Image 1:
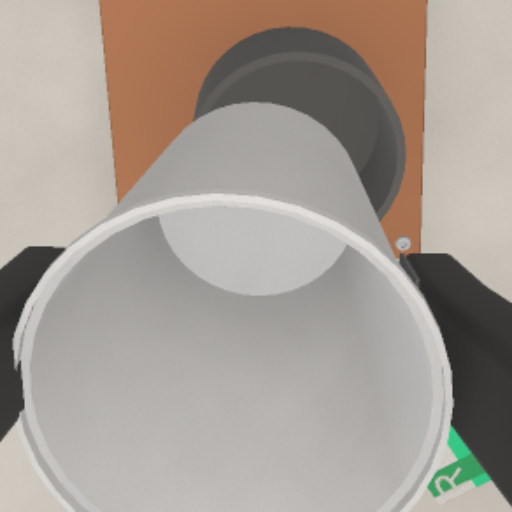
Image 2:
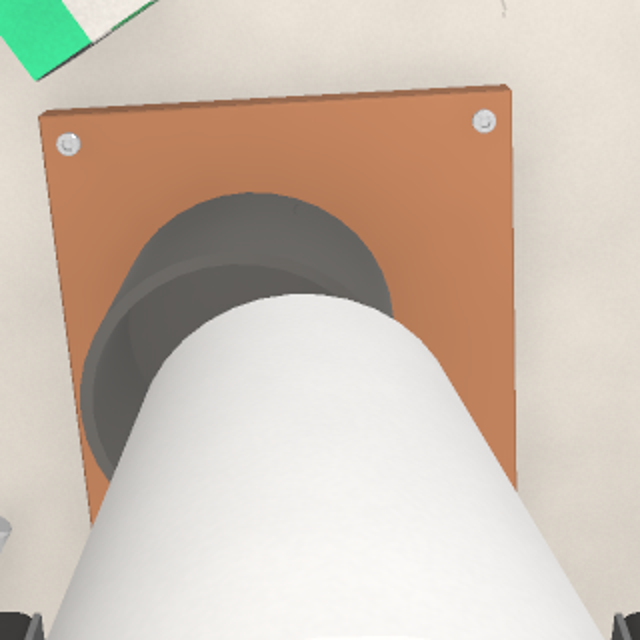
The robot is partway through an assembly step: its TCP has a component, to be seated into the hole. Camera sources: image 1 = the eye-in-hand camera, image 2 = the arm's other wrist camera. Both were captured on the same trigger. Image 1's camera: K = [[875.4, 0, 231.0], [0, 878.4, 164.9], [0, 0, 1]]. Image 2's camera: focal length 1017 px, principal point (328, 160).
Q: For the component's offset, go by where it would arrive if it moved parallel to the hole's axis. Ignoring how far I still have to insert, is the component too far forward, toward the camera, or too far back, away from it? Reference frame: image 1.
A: It's too far back.
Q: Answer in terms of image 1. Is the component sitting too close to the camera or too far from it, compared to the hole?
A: Too far
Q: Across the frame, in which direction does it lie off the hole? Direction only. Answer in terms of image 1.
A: left
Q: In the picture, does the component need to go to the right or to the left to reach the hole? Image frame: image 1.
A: It needs to go to the right.
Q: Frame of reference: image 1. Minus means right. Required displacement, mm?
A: -10.6 mm
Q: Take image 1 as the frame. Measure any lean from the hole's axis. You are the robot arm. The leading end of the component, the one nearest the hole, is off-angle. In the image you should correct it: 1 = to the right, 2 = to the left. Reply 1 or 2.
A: 2
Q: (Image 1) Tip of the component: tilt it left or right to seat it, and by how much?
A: Left by 4°
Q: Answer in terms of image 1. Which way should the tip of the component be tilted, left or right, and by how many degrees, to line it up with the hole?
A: Left, 4 degrees
